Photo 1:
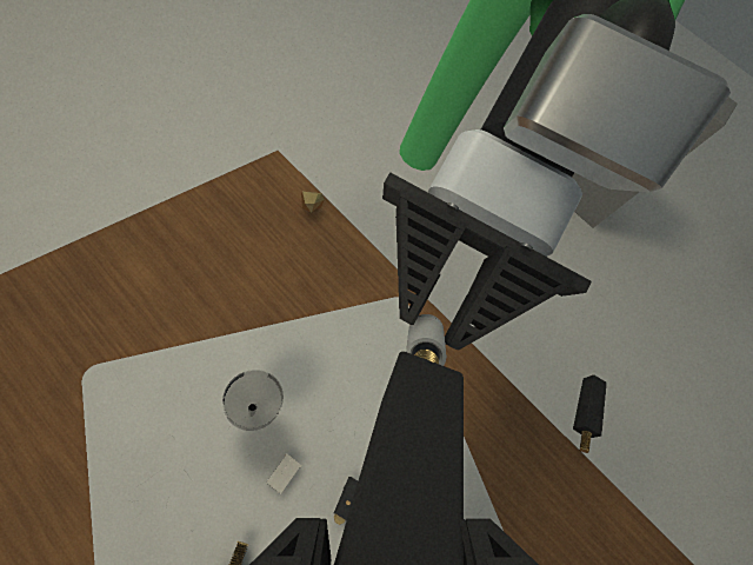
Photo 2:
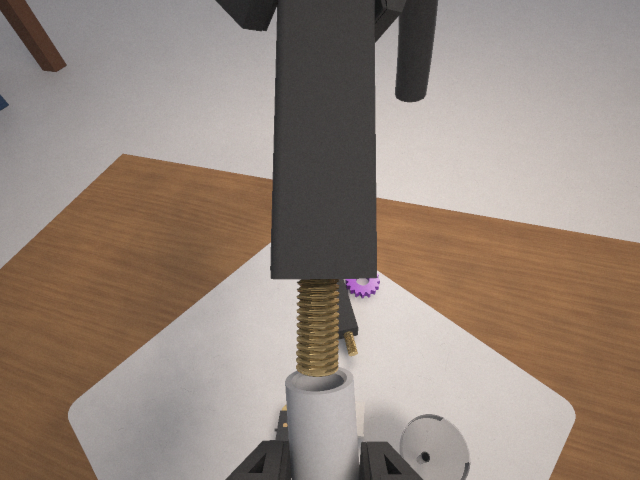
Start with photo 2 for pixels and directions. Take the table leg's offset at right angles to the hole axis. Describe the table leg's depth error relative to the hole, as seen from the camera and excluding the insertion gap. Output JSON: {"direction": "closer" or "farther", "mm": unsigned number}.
{"direction": "farther", "mm": 0.8}

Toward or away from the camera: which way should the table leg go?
Toward the camera

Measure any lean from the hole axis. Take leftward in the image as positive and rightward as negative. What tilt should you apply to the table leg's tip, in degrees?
-4°
